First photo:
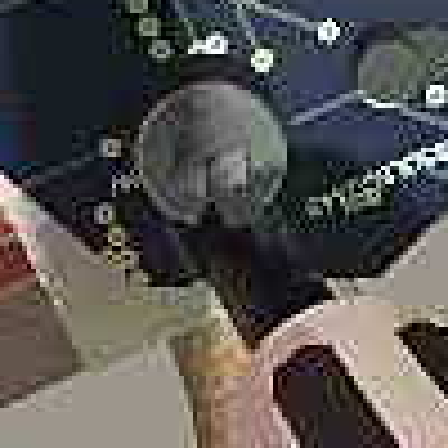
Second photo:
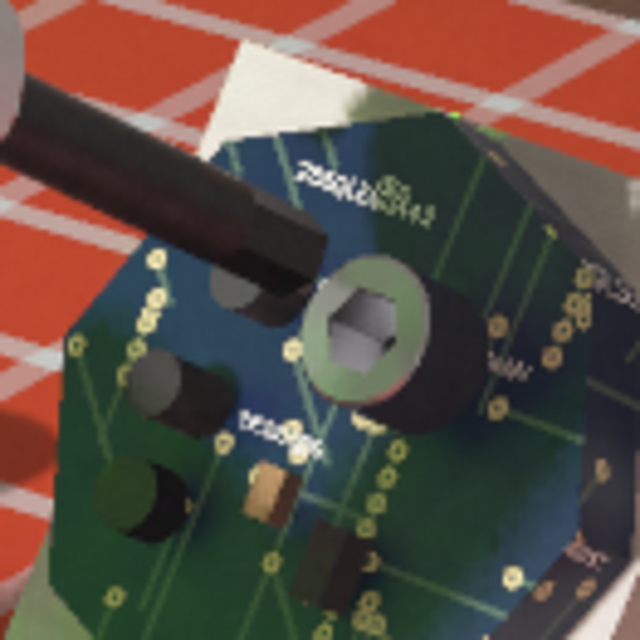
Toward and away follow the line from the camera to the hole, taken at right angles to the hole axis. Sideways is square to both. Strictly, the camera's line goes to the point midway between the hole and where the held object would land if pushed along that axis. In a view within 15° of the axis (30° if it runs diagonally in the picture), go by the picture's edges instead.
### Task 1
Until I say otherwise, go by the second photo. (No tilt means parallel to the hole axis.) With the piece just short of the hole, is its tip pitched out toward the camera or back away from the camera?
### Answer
Out toward the camera

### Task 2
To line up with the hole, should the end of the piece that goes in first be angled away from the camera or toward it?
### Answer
away

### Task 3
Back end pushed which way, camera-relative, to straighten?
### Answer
Toward the camera.

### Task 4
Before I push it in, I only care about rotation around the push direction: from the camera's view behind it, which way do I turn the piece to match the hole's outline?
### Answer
Counterclockwise

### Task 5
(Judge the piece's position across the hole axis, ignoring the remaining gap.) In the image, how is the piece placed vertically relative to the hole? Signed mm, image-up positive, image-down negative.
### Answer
+3.2 mm
